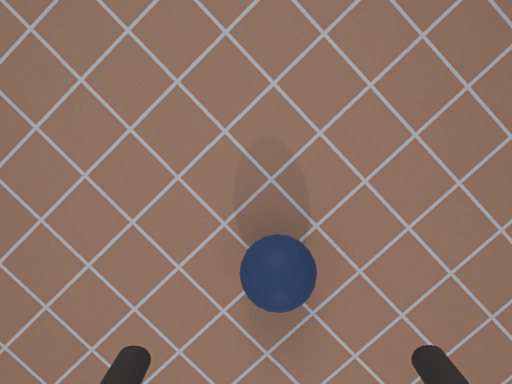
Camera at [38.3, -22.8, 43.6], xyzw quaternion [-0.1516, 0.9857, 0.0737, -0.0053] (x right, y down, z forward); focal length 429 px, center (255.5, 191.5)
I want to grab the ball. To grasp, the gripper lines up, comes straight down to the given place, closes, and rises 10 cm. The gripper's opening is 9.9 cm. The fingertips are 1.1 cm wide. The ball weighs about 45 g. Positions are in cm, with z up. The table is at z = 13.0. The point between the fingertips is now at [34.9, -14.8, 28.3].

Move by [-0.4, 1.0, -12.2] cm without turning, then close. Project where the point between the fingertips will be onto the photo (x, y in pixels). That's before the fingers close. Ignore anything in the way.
[273, 276]

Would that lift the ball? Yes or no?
Yes

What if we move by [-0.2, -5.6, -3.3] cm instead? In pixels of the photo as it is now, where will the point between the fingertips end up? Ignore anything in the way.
[320, 207]

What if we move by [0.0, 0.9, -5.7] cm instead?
[270, 315]
